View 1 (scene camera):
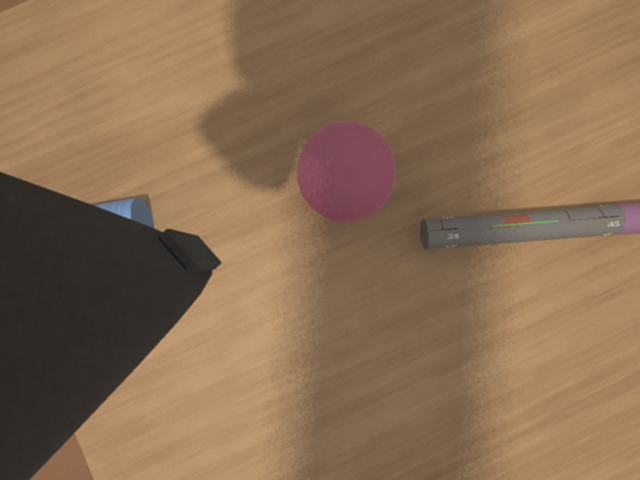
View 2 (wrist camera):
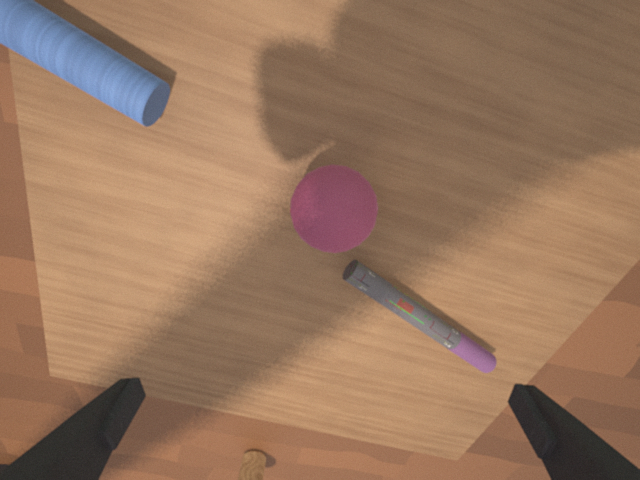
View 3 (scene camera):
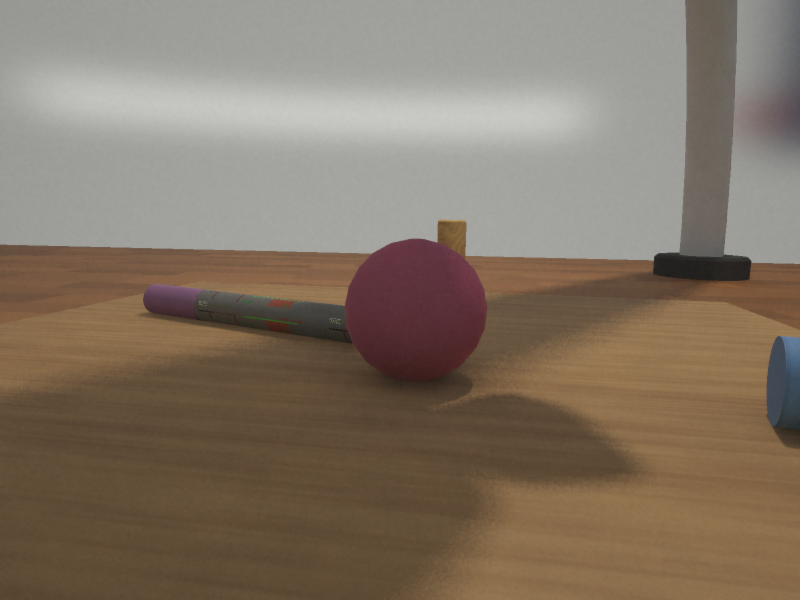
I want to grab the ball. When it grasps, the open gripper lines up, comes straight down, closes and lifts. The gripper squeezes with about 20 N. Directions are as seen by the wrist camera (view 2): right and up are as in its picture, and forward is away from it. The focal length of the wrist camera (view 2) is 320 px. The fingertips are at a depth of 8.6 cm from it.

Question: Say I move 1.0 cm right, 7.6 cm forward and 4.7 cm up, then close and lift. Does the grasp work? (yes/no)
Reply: no
